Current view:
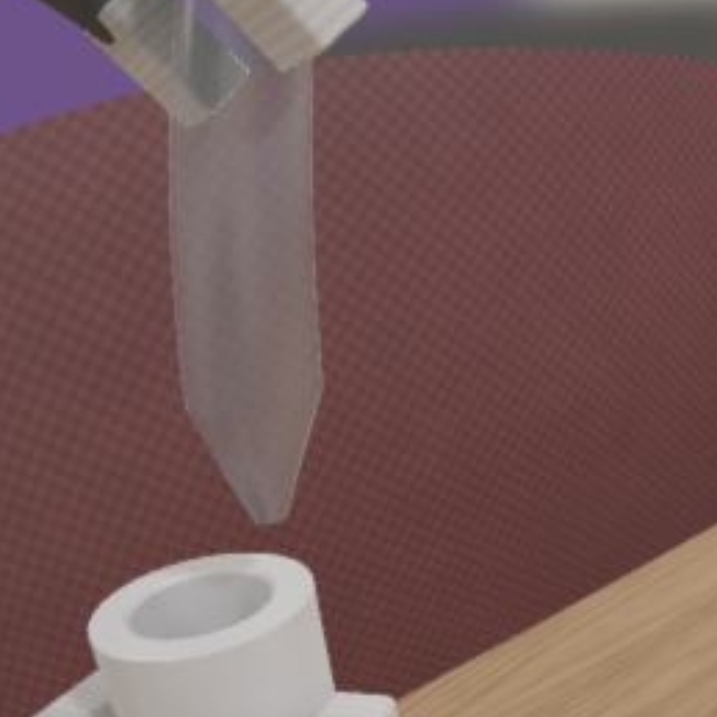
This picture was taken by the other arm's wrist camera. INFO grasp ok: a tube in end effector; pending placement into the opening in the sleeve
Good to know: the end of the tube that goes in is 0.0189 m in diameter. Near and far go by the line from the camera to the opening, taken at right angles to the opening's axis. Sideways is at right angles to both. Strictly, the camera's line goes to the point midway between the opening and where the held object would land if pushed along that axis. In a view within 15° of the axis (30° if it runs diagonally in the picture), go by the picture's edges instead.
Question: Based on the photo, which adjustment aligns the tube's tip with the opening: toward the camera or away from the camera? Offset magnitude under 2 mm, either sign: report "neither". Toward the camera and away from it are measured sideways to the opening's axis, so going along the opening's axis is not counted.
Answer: toward
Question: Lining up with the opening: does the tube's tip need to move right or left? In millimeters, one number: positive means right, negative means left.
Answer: -12
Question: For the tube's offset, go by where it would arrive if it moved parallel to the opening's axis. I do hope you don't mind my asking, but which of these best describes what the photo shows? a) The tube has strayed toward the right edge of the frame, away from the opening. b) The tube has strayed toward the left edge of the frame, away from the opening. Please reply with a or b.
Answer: a
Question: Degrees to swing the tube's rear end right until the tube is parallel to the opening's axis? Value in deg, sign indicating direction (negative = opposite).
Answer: 0
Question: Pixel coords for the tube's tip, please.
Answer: [270, 518]
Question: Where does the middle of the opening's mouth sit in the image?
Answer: [199, 599]
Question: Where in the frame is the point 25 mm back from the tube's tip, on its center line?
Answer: [248, 336]
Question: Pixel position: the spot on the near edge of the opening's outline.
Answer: [201, 633]
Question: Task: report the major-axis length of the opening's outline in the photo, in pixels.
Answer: 147
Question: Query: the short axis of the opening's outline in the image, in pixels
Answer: 60
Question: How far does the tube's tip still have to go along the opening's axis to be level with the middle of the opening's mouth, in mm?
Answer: 8 mm
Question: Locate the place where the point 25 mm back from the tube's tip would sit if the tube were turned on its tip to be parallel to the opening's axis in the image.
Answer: [248, 336]
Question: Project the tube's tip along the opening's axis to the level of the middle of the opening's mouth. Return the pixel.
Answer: [280, 571]
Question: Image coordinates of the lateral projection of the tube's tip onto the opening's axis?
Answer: [186, 544]
